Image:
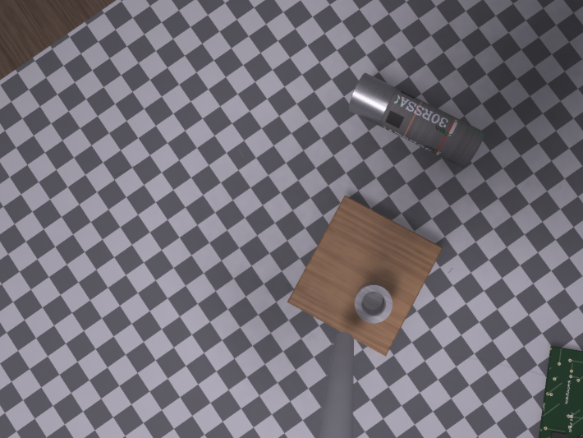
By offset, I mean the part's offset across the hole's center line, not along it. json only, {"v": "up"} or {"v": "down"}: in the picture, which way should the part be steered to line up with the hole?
{"v": "up"}

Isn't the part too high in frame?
No

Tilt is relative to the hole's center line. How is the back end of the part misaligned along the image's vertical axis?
Tilted down

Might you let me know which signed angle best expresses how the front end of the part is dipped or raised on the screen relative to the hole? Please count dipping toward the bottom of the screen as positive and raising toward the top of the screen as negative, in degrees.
-2°

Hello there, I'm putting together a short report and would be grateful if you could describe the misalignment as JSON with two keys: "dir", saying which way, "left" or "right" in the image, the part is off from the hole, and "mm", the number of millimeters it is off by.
{"dir": "left", "mm": 14.7}
